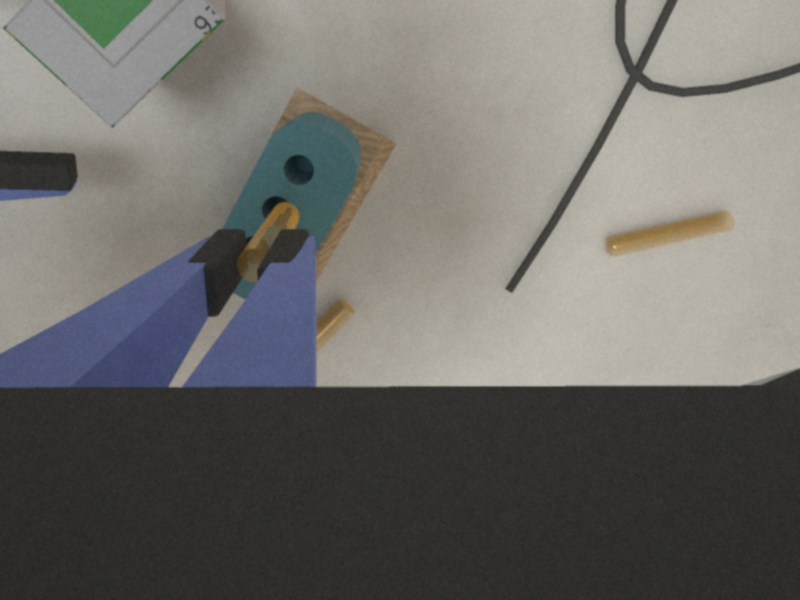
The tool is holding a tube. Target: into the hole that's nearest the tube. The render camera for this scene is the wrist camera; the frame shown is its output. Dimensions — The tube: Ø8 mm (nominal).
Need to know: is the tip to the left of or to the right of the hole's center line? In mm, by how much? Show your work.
Tip at (286, 215), hole at (276, 210)
Gap along the axis ≈ 0.2 mm
Pushed straight in, it lands at (286, 215)
Its miss has a component of 9.1 px to the right
Scale that way ≈ 3.44 px/mm
Offset = 9.1 / 3.44 = 2.6 mm
So: Right, 2.6 mm

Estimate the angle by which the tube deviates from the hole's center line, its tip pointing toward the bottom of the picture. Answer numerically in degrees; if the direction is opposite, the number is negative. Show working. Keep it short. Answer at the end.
Tip at (286, 215)
50 mm back along its center line: (255, 265)
If it were straight, that would be at (255, 265)
The difference has a component of 0.0 px toward the top of the picture
At about 4.26 px/mm, that's 0.0 / 4.26 = 0.0 mm
Its tail end leans asin(0.0 / 50) = 0° that way
So: 0

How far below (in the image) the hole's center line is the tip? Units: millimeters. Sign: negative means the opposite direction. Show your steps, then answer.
Tip at (286, 215), hole at (276, 210)
Gap along the axis ≈ 0.2 mm
Pushed straight in, it lands at (286, 215)
Its miss has a component of 4.6 px toward the bottom of the picture
Scale that way ≈ 3.38 px/mm
Offset = 4.6 / 3.38 = 1.4 mm
So: 1.4

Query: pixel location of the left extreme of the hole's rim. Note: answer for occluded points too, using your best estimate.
(261, 210)

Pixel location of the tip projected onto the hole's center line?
(276, 210)

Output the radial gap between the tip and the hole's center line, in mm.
3.0 mm
